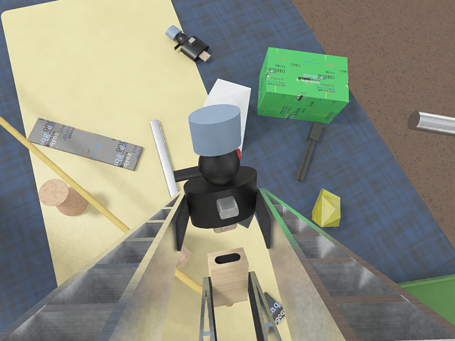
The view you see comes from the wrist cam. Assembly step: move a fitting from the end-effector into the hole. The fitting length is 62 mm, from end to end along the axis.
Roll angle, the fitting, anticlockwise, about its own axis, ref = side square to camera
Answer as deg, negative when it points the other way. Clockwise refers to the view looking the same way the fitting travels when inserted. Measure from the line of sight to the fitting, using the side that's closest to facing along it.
10

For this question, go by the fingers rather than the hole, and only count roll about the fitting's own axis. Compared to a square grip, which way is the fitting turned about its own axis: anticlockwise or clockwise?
anticlockwise

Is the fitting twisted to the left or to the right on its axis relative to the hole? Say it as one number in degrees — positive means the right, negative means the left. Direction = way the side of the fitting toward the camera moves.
2

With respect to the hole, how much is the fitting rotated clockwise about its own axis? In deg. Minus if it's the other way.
-2

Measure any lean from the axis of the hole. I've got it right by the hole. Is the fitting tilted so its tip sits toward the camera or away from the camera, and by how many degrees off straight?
Tip away from the camera, 12°

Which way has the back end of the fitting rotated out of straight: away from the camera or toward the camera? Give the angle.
Toward the camera, 12°

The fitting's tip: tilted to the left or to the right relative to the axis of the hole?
right

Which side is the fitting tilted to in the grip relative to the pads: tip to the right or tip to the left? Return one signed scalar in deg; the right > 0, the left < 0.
3

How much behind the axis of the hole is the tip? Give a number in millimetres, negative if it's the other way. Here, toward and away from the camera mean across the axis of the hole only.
0

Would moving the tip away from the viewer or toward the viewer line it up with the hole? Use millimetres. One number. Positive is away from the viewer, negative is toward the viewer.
0
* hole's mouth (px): (227, 258)
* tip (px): (225, 228)
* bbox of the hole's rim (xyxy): [215, 253, 240, 263]
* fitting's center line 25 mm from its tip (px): (222, 192)
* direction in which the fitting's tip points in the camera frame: [0.05, 0.71, 0.70]
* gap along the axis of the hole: 20 mm
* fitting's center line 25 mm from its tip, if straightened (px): (224, 183)
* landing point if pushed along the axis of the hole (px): (226, 258)
